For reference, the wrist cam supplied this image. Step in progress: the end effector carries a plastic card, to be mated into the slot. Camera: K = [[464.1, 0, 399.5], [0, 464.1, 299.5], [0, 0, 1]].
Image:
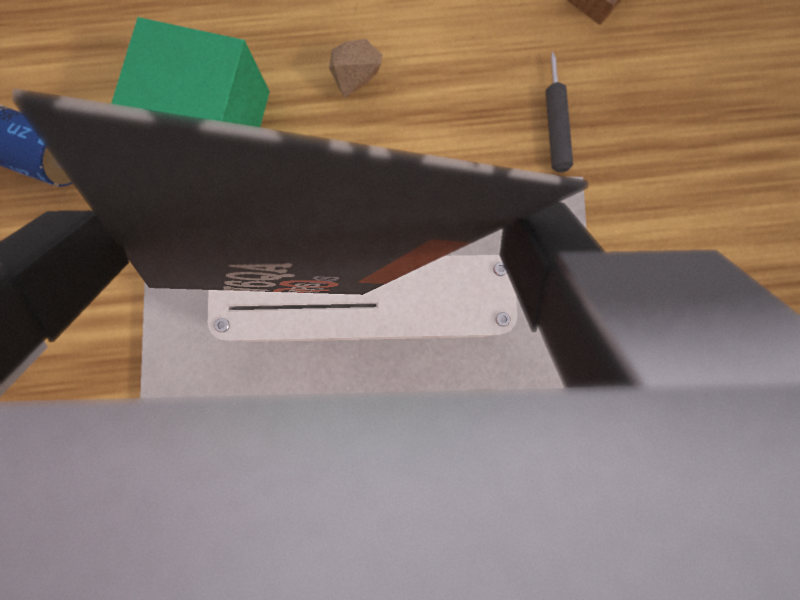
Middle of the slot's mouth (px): [302, 306]
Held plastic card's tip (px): [264, 290]
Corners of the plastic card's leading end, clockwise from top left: [155, 284], [358, 291], [358, 294], [155, 288]
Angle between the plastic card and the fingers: 46°
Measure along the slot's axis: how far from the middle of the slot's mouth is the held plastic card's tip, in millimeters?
Unclear from nearly end-on: about 40 to 58 mm. A look from the side would settle it.
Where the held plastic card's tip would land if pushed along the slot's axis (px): [301, 306]
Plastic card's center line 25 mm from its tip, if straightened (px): [231, 275]
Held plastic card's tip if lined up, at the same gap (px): [265, 289]
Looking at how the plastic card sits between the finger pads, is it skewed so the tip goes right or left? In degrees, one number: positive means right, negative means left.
-22
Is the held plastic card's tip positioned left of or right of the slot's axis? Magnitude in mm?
0.1 mm left
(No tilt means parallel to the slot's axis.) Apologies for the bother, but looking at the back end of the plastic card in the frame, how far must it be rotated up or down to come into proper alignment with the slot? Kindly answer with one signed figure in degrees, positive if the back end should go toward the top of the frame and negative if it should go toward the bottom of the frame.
-2°
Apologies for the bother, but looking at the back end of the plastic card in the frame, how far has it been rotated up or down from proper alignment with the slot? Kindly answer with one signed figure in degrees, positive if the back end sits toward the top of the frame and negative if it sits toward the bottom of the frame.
+2°
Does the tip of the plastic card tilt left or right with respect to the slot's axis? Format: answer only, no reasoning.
Left
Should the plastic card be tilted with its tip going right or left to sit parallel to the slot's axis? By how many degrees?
22° right
